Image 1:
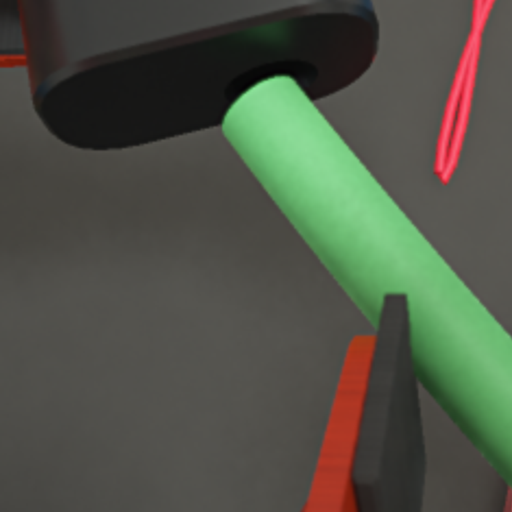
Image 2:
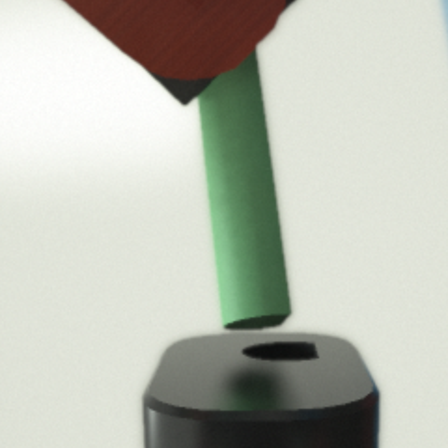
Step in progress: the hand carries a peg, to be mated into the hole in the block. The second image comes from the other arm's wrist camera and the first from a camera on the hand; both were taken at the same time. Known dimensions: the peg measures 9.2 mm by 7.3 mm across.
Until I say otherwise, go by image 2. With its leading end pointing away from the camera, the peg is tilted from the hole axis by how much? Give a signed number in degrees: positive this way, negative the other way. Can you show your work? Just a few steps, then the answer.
If it were straight, the peg would be seen about 79° from end-on
It's seen about 100° from end-on
Its back end leans 100 - 79 = 21° away from the camera, so its leading end points towards the camera
Answer: -21

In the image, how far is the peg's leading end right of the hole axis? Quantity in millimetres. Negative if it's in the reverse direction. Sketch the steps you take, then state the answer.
Leading end at (263, 323), hole at (287, 350)
Gap along the axis ≈ 3.6 mm
Pushed straight in, it lands at (263, 355)
Its miss has a component of 24.1 px left
Scale that way ≈ 8.91 px/mm
Offset = 24.1 / 8.91 = 2.7 mm
Answer: -2.7

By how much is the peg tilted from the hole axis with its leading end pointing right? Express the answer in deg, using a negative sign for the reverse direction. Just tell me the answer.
6

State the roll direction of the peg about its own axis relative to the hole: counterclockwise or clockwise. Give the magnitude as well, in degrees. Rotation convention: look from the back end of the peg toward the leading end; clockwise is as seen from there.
counterclockwise, 10 degrees

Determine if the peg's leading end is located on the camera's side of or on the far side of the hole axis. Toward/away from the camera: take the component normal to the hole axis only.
camera's side

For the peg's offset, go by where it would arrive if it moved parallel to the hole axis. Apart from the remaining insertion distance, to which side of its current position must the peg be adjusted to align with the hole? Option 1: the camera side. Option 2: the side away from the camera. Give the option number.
2
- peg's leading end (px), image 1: (259, 108)
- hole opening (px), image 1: (271, 83)
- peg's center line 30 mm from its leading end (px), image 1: (439, 330)
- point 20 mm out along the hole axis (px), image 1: (321, 257)
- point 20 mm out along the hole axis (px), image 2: (285, 174)
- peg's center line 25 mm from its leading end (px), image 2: (237, 114)
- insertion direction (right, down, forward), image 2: [0.02, 1.00, 0.06]
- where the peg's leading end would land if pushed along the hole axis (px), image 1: (251, 77)
